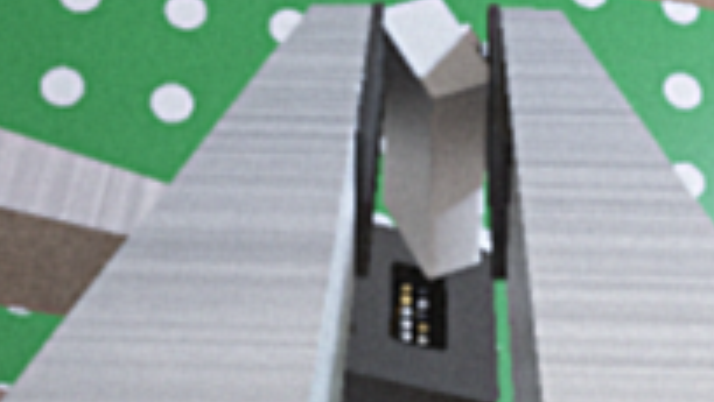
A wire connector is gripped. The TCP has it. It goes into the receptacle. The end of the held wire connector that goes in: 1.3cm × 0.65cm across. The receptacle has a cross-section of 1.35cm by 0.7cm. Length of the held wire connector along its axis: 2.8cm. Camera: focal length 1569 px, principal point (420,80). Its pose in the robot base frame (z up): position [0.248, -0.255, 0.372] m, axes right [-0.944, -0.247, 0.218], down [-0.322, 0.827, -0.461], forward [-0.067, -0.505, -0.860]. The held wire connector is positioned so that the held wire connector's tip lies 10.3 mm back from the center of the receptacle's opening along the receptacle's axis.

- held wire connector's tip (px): (430,232)
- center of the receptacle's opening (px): (418,304)
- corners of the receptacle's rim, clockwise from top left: (391,259), (446,272), (447,353), (388,339)
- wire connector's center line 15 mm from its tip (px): (433,136)
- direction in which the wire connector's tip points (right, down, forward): [-0.01, 0.75, 0.67]
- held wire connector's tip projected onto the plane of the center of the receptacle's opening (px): (403,295)

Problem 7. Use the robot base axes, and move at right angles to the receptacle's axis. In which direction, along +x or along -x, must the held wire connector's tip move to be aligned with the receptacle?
-x

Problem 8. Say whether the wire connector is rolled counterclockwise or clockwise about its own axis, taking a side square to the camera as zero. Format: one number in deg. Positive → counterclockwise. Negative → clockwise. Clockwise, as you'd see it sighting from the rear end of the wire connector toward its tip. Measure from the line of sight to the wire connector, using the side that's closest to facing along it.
+25.4

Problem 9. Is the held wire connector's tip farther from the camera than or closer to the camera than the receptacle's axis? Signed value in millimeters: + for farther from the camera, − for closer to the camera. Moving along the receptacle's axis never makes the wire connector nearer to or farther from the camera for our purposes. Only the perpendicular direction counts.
+0.4

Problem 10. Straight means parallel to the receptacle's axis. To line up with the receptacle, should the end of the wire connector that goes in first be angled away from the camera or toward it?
toward

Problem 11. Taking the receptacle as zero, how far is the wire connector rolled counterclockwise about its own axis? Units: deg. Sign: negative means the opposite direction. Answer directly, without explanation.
+25.4

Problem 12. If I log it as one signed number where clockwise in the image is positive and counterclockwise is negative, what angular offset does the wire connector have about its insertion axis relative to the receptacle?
-25.4°

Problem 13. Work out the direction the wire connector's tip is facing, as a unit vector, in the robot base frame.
[-0.27, 0.28, -0.92]

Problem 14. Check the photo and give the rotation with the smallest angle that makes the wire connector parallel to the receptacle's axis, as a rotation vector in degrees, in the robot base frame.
[8, -14, -7]

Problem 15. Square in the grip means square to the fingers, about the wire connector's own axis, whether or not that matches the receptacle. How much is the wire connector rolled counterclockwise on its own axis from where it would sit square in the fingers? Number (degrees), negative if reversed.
+25.4

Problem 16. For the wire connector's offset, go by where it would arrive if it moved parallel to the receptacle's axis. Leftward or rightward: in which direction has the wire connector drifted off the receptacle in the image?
Leftward

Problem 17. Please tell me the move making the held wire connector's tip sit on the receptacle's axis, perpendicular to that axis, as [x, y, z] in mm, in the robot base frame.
[-2.0, 0.7, 0.3]

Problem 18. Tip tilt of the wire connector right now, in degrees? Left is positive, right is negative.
-14.5°
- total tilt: 18.0°
